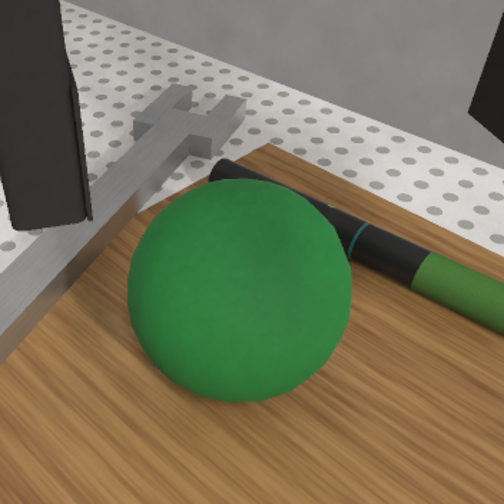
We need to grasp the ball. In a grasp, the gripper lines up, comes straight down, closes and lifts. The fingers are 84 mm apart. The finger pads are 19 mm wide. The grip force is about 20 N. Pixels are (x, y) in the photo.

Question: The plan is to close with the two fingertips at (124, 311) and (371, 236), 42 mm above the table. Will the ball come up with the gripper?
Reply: Yes
